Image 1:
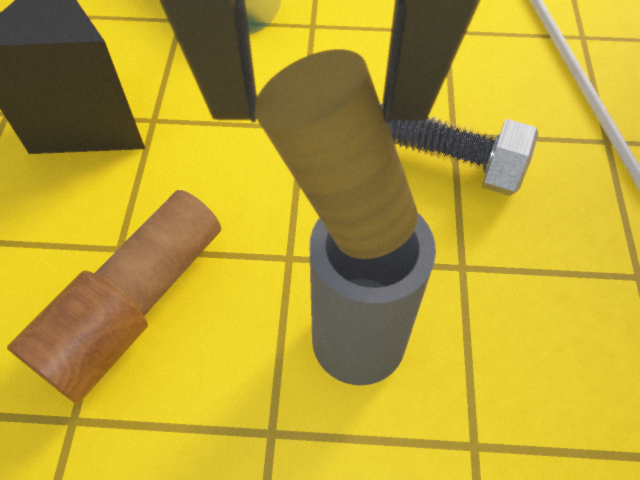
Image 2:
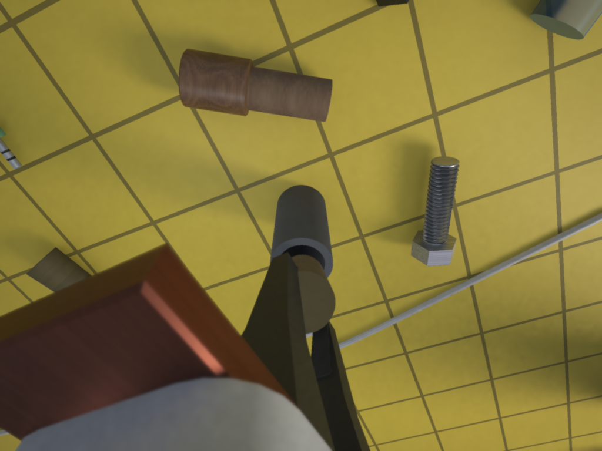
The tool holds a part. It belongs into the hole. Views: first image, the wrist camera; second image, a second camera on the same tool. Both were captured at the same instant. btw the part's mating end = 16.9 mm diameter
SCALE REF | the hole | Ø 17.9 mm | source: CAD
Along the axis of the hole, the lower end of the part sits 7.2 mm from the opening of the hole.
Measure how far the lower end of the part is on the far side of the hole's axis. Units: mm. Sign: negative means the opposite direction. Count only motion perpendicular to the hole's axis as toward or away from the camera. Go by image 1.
+0.3
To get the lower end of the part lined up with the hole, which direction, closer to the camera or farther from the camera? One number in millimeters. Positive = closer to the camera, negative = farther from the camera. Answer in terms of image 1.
+0.3
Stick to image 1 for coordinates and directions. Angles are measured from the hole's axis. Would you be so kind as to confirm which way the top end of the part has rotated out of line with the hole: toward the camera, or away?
Away
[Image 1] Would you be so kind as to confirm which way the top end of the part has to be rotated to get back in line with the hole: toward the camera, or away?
Toward
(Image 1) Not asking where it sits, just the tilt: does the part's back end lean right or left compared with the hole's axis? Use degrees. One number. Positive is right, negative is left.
-24
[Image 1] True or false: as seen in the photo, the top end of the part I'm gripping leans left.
True
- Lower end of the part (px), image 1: (375, 223)
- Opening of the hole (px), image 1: (372, 245)
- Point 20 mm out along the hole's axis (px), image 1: (381, 183)
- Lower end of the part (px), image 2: (302, 276)
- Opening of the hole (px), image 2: (301, 264)
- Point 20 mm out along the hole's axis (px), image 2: (301, 300)
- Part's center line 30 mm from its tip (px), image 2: (303, 301)
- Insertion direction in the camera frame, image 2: [0.00, -0.50, 0.86]
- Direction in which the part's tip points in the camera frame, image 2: [0.00, -0.10, 1.00]
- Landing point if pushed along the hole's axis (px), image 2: (302, 264)
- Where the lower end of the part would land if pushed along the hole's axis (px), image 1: (372, 244)
